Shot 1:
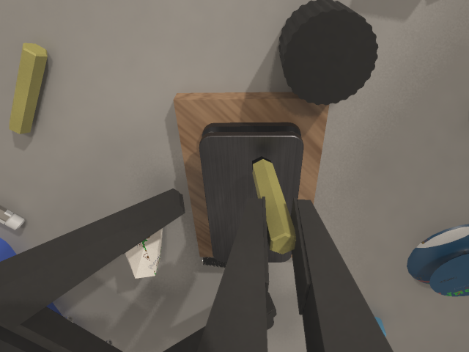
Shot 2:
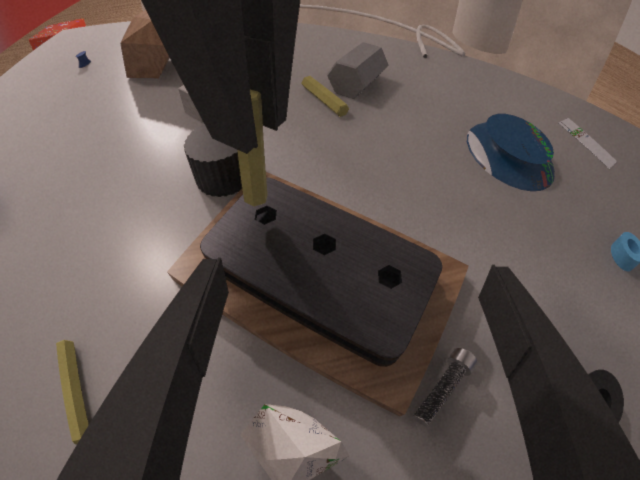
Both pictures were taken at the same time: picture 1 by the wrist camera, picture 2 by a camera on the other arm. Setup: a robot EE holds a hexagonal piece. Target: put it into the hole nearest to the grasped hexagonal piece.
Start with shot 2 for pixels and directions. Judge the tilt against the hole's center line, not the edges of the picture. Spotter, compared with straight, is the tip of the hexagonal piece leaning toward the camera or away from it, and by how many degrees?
Toward the camera, 7°
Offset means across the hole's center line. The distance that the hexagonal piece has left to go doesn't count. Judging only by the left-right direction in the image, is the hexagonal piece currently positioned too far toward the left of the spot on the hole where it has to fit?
Yes
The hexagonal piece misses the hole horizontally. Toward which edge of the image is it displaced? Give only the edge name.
left
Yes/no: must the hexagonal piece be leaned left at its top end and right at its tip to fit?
yes
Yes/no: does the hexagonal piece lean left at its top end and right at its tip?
no
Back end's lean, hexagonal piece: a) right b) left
a
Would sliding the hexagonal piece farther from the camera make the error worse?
Yes
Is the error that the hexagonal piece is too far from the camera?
Yes
